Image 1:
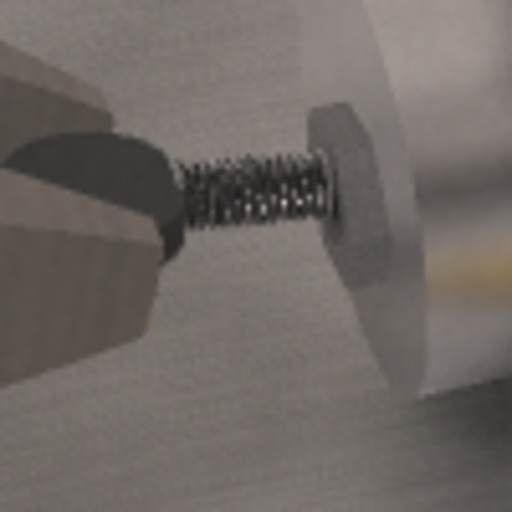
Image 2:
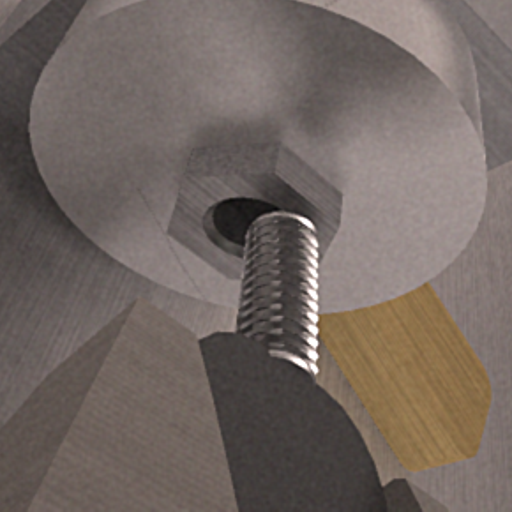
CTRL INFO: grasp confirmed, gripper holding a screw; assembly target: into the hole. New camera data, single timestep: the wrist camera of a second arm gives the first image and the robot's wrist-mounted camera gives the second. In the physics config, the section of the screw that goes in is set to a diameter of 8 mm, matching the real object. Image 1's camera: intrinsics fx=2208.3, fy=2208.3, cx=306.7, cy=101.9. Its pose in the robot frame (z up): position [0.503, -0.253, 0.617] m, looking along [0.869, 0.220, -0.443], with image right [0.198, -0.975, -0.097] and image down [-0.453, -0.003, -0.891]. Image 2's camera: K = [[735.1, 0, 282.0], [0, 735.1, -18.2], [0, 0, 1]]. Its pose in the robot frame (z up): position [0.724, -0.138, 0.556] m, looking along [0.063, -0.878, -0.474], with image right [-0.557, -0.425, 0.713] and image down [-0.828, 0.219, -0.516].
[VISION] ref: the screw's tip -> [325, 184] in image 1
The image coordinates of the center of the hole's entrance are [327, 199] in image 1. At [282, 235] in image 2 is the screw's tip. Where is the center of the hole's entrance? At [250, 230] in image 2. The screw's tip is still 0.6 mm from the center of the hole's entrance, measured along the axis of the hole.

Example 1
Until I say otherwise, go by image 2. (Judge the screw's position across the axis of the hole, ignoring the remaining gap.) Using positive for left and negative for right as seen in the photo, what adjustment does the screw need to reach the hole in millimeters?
+3.6 mm
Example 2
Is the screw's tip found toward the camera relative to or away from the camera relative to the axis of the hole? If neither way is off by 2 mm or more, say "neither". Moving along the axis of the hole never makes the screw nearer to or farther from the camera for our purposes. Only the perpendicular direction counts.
neither
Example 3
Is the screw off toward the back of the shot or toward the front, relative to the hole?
Toward the front
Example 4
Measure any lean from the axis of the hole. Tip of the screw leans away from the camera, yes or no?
Yes
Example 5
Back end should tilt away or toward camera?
away
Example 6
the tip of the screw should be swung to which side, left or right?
right
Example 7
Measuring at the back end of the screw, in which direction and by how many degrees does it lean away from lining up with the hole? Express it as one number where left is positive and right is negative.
-4°
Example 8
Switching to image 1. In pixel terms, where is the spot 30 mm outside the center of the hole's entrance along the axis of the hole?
[56, 255]
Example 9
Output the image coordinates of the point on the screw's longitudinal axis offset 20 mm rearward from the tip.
[141, 200]
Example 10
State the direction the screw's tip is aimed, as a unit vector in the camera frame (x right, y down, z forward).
[0.97, -0.07, 0.23]
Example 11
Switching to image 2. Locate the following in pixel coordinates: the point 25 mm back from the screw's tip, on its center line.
[266, 481]
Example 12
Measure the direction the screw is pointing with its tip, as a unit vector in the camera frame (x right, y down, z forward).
[0.05, -0.48, 0.88]
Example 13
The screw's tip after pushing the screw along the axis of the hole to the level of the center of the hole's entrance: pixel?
[283, 231]
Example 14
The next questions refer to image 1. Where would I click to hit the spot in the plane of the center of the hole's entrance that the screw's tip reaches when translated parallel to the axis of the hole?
[330, 183]
